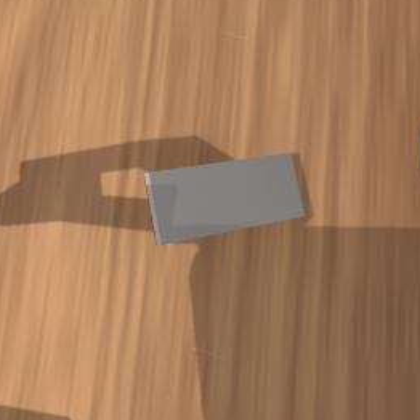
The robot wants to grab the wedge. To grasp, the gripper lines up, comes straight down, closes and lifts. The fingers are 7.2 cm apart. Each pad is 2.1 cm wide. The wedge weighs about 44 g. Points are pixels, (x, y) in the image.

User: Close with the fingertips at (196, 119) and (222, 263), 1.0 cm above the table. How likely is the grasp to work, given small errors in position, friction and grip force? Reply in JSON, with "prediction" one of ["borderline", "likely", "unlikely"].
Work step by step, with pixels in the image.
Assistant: Way in: clear.
The fingers overlap it by 1.6 cm from their tips.
Width at the pads: 3.2 cm
Once gripped, the pads press on it head-on.
Weight: about 44 g
Center of mass: (205, 200), 0.3 cm horizontally from the middle of where it's gripped
The pads can hold that.
Answer: {"prediction": "likely"}
